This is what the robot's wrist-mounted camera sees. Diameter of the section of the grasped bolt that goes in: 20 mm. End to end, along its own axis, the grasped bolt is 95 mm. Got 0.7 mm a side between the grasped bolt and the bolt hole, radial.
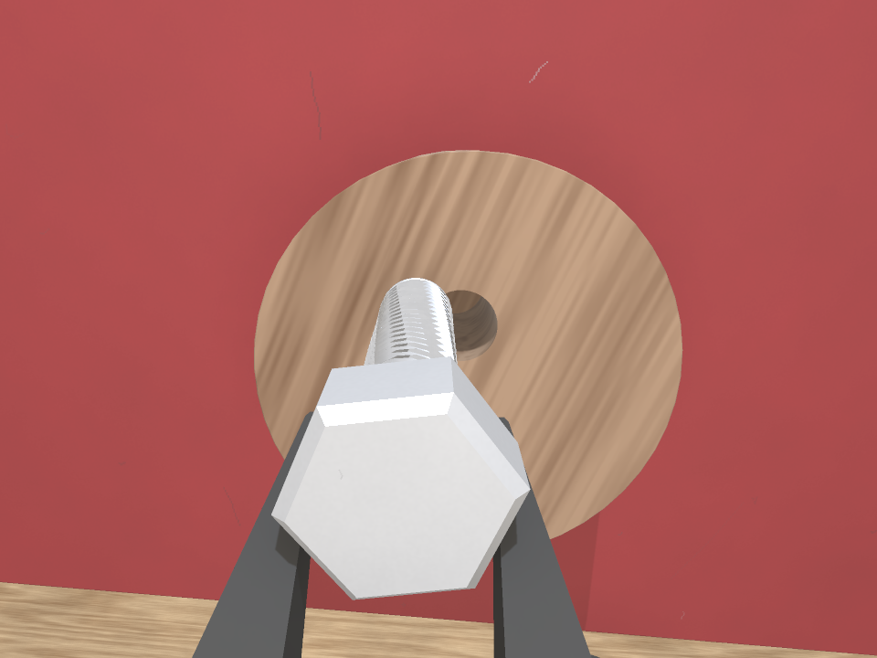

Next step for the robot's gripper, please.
Tilt the grasped bolt's back end 2° up in the image, pivoting on its tip. Shift the grasped bolt 12.7 mm right and 5.9 mm down in the image. Then guide it straight in.

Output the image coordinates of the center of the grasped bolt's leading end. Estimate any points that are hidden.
[416, 310]

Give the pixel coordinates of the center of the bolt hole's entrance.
[460, 326]

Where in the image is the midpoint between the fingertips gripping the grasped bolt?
[407, 418]

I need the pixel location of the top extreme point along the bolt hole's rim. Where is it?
[461, 290]

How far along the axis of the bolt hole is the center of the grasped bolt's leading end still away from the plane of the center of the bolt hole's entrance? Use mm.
5.2 mm

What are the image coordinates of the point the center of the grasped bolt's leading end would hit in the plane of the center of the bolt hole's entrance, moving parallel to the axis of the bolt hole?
[416, 306]

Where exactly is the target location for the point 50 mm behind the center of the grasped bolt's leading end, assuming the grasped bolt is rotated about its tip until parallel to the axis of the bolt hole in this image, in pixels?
[409, 372]
